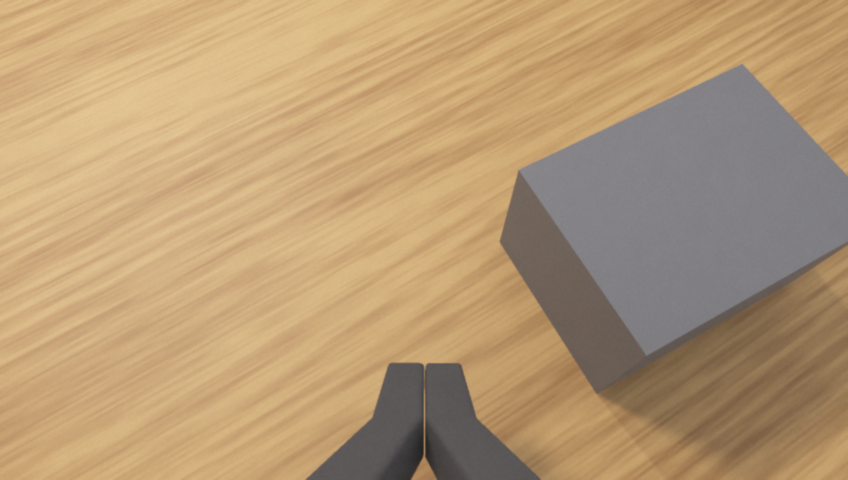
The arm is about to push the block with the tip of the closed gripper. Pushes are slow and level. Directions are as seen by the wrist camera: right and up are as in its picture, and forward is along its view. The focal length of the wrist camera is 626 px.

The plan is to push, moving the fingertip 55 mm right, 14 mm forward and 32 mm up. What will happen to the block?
It slides along with almost no turn.

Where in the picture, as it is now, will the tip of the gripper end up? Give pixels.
(646, 244)
